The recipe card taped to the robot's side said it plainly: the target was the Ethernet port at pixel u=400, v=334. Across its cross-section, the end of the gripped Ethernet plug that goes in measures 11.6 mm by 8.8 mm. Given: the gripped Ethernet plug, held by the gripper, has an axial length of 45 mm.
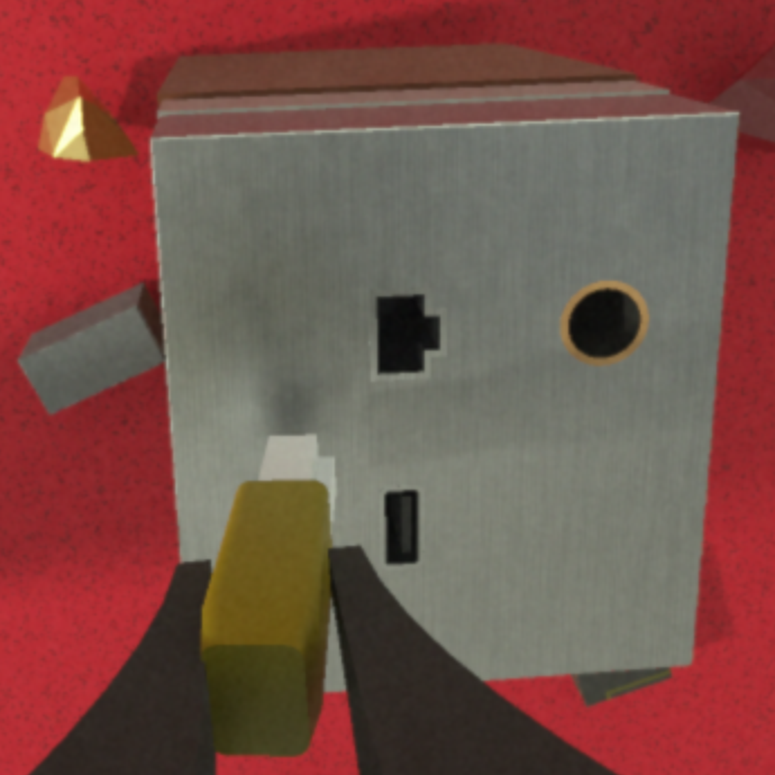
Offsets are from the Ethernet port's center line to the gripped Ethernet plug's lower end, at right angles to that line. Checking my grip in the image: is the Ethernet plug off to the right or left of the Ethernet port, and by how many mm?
Left, 19.8 mm
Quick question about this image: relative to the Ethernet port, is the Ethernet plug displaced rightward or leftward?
It's displaced leftward.
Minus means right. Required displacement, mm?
-19.8 mm
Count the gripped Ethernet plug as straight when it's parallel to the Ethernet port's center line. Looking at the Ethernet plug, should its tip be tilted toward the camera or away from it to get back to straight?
toward
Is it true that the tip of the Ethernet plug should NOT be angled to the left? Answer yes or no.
no
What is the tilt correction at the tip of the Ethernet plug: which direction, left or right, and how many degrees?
Left, 8.4°
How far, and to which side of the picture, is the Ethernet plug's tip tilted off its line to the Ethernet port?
8.4° to the right
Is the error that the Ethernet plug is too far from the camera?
Yes
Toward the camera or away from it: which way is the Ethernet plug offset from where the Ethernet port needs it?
Away
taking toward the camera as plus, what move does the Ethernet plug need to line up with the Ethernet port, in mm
+11.9 mm
